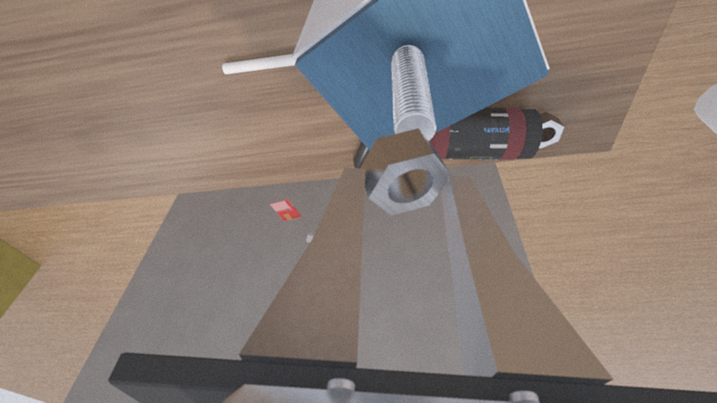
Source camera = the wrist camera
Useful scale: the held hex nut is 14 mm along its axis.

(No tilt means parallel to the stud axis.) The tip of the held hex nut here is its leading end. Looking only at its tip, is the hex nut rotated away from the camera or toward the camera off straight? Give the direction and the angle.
Toward the camera, 4°
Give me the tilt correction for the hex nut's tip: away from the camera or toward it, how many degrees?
Away from the camera, 4°
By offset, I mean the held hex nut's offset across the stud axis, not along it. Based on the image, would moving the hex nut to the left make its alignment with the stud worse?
Yes
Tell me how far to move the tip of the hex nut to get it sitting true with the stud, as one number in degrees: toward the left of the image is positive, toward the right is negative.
-16°
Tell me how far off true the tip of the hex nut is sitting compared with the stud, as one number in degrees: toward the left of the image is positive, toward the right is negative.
16°
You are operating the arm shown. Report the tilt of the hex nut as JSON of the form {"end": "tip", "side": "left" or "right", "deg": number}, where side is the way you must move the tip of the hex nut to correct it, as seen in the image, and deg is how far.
{"end": "tip", "side": "right", "deg": 16}
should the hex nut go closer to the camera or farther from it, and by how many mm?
closer to the camera, 2 mm
